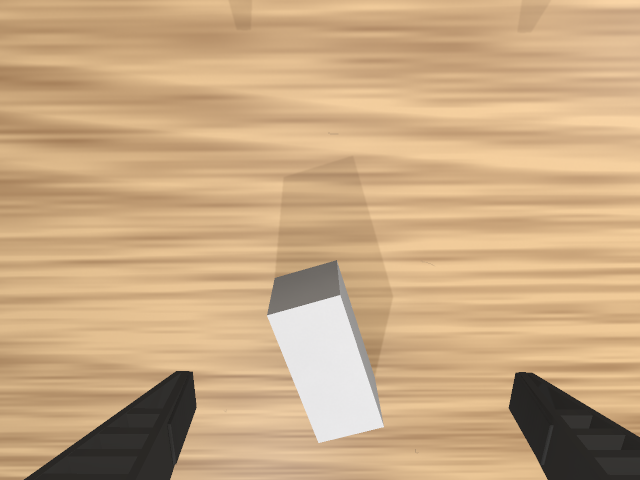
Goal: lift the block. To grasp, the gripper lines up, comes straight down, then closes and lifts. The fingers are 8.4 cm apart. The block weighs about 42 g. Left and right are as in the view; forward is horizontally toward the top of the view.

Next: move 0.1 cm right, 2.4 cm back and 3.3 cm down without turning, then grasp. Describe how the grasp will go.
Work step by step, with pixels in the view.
Open fingertips: (229, 383) and (468, 384)
Their height above the table: 3.5 cm
Way in: clear.
Between the pads: nothing. They close 0.5 cm short of it.
Answer: The fingers miss it, and close on air.

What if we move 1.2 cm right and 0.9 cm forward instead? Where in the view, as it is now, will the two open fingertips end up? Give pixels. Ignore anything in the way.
(237, 362) and (561, 363)

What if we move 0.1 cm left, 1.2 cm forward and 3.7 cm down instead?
(217, 284) and (469, 285)
